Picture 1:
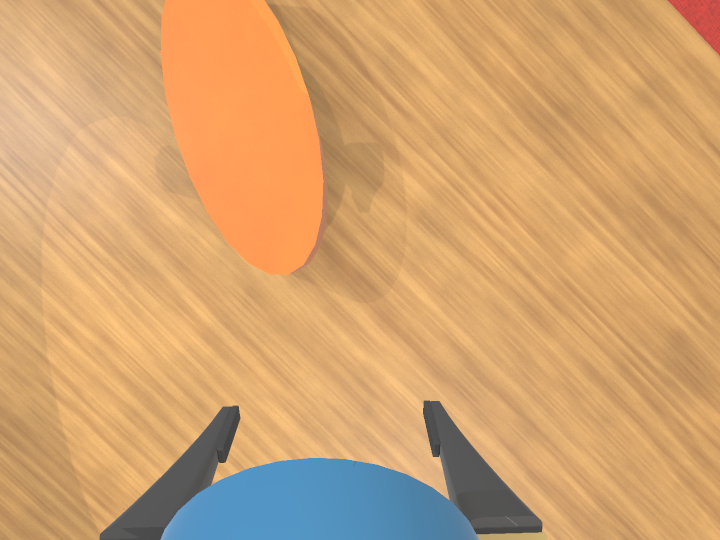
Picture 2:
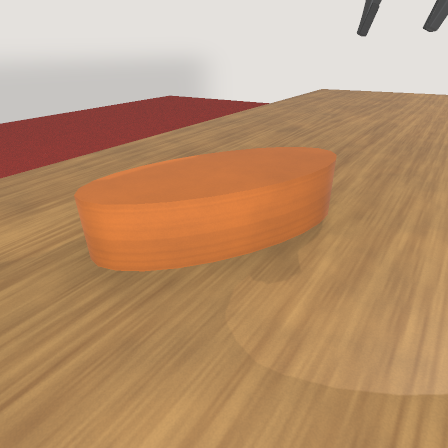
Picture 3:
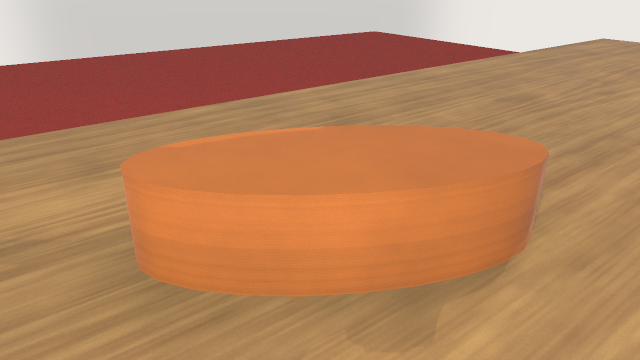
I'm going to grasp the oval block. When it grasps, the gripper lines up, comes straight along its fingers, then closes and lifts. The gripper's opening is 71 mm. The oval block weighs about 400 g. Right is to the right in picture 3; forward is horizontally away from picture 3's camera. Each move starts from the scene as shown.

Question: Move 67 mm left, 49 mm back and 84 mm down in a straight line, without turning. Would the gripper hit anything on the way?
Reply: Yes

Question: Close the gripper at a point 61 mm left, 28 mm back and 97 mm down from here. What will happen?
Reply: It slips out as the fingers close.

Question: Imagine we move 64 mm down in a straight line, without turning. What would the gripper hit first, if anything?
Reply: Nothing

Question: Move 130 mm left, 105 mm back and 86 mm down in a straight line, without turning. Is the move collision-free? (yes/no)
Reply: no

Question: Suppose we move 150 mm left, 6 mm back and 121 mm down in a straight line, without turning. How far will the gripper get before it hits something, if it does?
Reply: About 120 mm
